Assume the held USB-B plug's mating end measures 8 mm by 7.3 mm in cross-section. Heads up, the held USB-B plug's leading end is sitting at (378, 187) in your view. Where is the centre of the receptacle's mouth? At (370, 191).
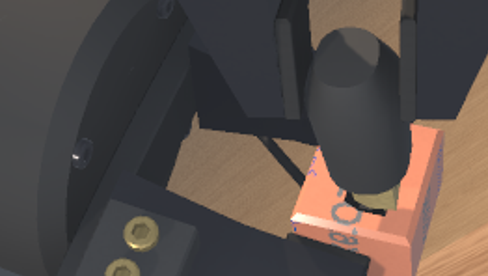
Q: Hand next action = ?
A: Swing the held USB-B plug's tail end 3.9° to the right and 4.8° further from the camera, pivoting on its leading end. Twist it 6.9° clockwise, as seen from its tail end. Shift the held USB-B plug 1 mm to the left and 2 mm further from the camera. Then push it straight in.
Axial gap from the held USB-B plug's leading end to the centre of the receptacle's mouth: 4 mm
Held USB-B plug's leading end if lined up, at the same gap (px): (368, 179)
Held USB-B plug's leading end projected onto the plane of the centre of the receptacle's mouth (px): (379, 198)
